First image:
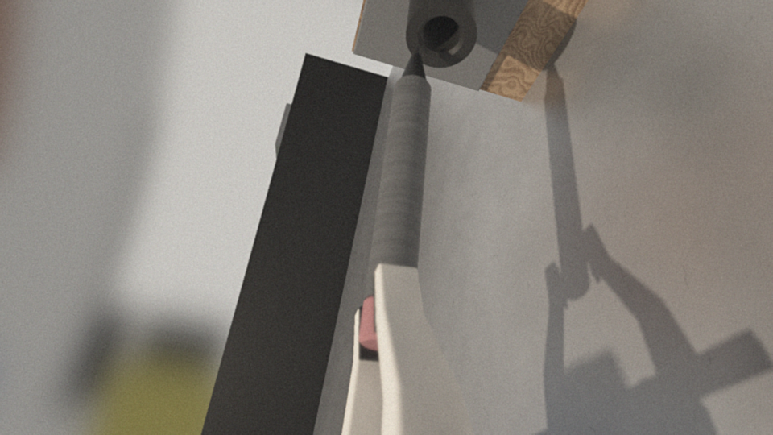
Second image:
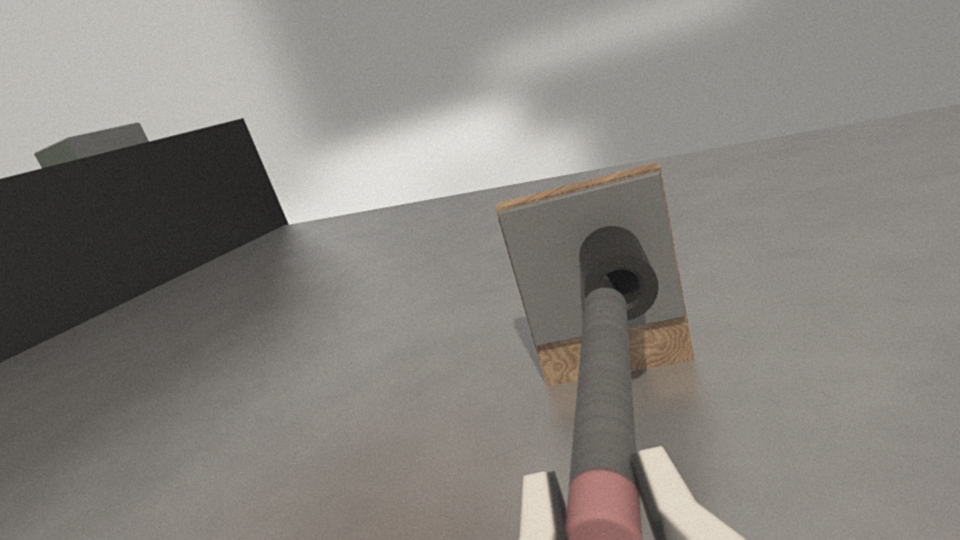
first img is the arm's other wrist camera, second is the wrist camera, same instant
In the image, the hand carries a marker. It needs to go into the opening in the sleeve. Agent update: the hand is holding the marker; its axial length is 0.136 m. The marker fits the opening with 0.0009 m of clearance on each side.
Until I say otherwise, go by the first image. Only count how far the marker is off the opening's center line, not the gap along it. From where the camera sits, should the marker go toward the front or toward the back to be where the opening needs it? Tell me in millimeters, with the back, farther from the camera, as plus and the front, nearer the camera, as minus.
-2.7 mm
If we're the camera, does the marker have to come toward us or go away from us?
toward us
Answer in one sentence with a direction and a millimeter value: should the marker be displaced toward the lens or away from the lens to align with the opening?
It should be displaced 2.7 mm toward the lens.
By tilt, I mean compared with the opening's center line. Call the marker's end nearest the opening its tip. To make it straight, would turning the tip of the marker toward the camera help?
No
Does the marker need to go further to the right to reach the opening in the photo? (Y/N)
Y
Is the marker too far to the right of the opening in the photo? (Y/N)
N
